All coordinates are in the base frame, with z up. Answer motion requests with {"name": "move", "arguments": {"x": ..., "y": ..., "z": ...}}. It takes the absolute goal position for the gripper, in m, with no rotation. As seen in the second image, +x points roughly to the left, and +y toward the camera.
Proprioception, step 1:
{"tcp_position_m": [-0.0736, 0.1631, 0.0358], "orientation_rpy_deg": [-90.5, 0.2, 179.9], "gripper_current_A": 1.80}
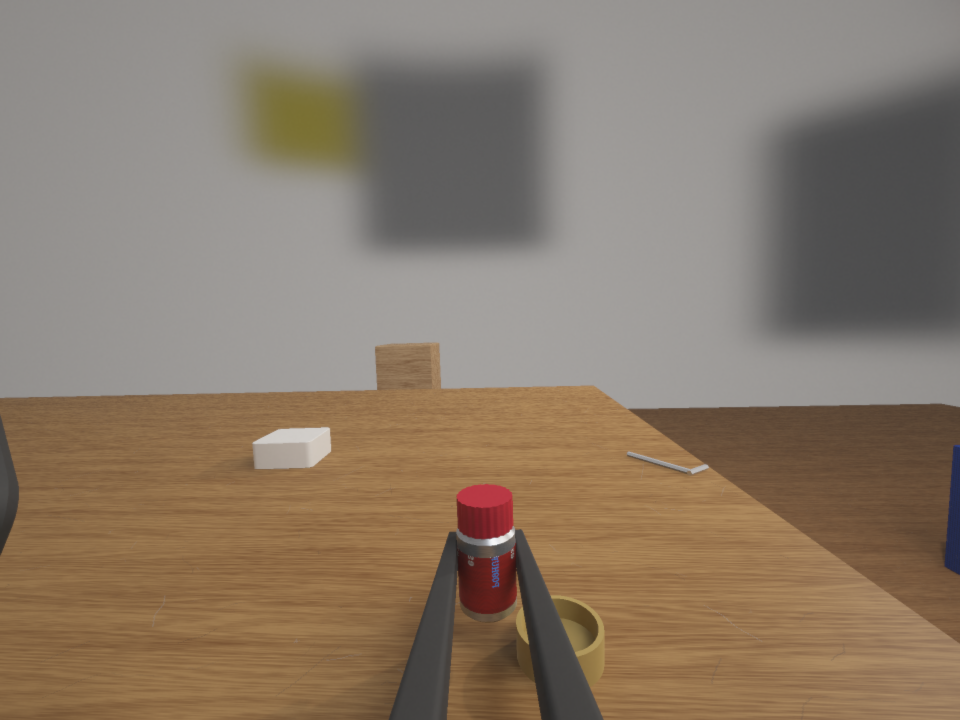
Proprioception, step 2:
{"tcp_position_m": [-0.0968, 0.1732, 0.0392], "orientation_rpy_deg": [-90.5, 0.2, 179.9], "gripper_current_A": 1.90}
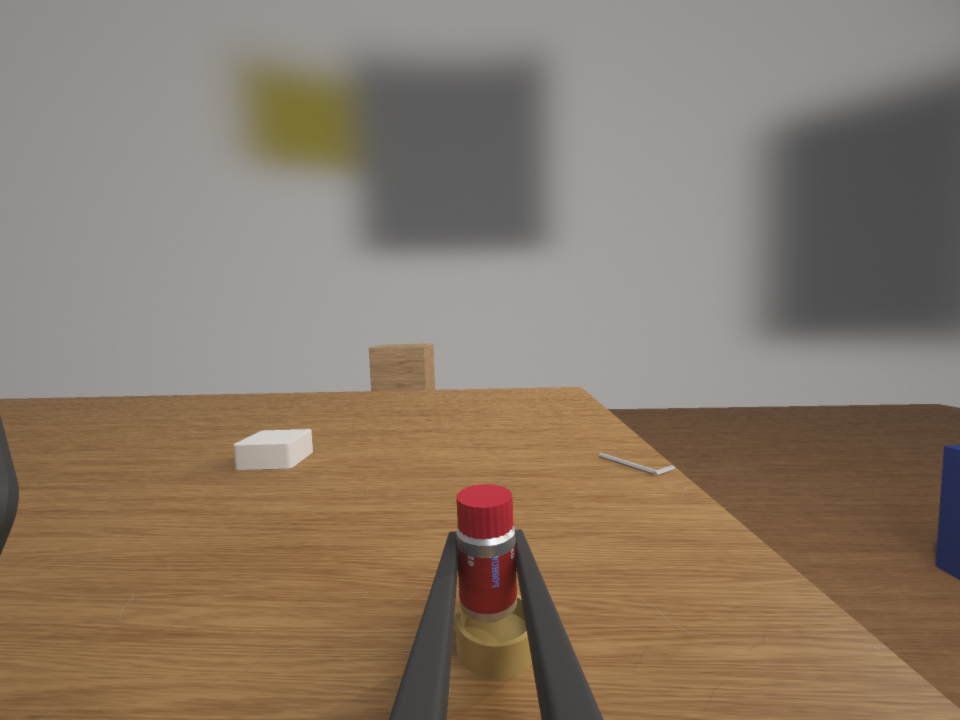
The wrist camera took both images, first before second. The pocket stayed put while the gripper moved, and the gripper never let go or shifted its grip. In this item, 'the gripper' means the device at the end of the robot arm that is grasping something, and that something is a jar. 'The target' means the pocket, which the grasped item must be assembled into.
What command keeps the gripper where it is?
{"name": "move", "arguments": {"x": -0.0968, "y": 0.1732, "z": 0.0392}}

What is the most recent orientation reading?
[-90.5, 0.2, 179.9]
